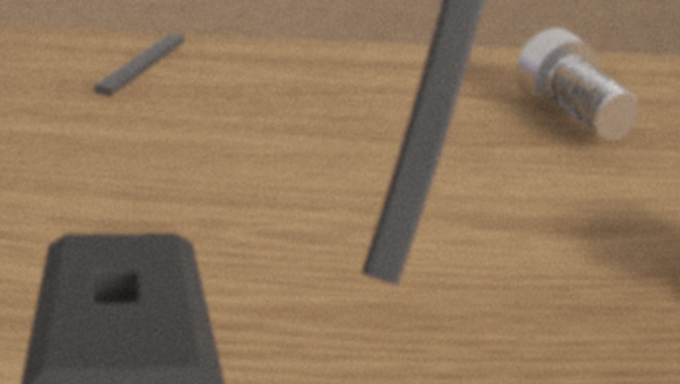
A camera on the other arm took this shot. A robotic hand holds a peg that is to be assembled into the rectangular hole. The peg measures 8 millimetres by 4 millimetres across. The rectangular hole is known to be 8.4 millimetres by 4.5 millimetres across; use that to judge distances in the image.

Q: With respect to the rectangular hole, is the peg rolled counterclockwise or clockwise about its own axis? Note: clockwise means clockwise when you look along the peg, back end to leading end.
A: Clockwise
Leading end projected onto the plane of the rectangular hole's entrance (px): (380, 277)
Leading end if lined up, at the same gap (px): (115, 277)
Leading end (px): (381, 269)
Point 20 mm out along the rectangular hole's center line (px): (112, 93)
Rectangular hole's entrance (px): (115, 285)
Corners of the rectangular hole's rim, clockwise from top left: (94, 270), (136, 269), (138, 302), (92, 302)
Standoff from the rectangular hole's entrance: 1 mm

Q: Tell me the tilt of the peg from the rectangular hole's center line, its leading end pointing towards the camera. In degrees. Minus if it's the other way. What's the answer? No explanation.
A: 3

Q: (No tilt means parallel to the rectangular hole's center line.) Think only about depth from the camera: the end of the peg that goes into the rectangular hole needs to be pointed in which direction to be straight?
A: Away from the camera

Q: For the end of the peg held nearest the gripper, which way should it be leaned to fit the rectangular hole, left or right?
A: left

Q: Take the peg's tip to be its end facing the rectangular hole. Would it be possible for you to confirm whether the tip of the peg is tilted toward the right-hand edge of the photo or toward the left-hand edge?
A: It is tilted toward the left-hand edge.
